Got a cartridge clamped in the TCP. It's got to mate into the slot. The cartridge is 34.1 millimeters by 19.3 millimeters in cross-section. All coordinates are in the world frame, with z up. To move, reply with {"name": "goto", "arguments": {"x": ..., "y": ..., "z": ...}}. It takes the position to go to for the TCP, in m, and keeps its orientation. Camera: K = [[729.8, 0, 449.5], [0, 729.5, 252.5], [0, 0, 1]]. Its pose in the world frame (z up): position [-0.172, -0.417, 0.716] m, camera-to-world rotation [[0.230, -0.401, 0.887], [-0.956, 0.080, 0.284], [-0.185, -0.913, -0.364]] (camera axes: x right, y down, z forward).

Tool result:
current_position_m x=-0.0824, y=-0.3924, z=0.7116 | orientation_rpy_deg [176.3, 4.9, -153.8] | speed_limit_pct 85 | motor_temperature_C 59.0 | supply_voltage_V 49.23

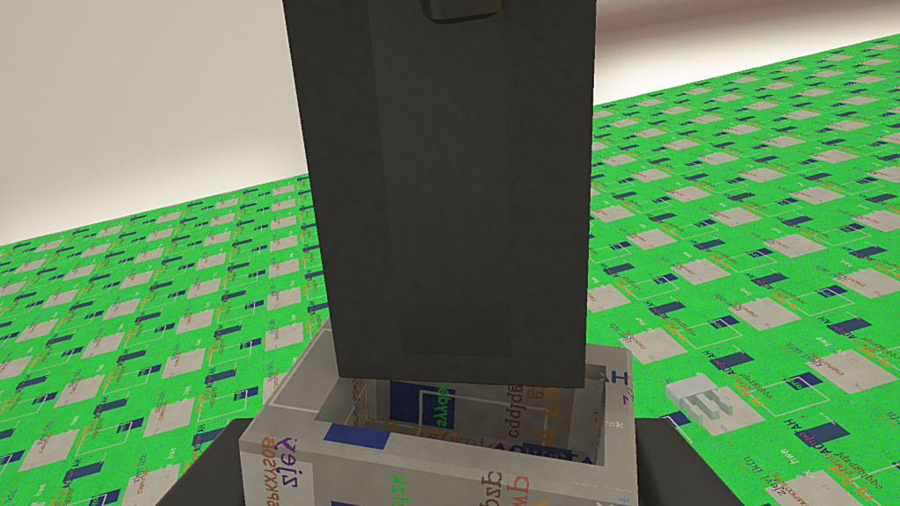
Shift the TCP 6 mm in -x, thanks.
{"name": "goto", "arguments": {"x": -0.0884, "y": -0.3924, "z": 0.7116}}
